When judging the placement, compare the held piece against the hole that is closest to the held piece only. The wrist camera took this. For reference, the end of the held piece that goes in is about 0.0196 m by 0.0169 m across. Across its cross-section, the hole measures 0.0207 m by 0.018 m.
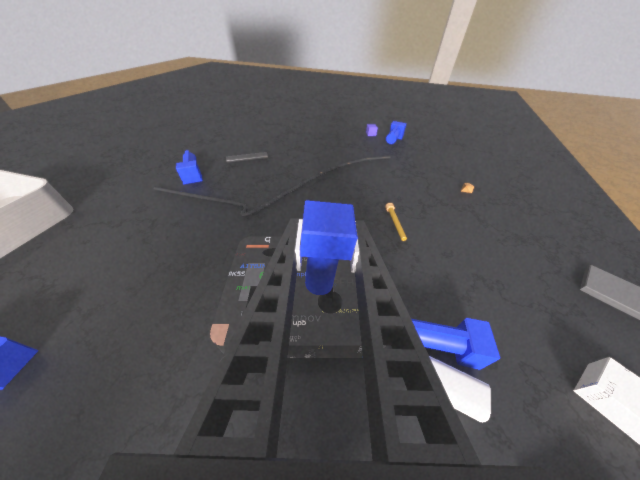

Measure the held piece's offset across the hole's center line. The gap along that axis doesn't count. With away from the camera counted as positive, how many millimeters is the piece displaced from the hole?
-4.6 mm
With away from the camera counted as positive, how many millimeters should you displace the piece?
4.6 mm
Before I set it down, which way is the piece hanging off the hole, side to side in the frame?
Left
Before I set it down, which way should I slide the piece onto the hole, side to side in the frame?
Right
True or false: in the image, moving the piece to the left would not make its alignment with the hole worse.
False
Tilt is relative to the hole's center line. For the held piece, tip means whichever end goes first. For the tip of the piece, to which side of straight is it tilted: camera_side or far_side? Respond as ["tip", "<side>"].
["tip", "camera_side"]
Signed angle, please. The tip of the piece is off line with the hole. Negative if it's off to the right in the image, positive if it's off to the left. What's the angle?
4°
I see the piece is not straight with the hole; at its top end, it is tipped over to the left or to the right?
It is tipped to the right.
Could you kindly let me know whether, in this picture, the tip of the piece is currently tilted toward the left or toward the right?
The tip is tilted toward the left.
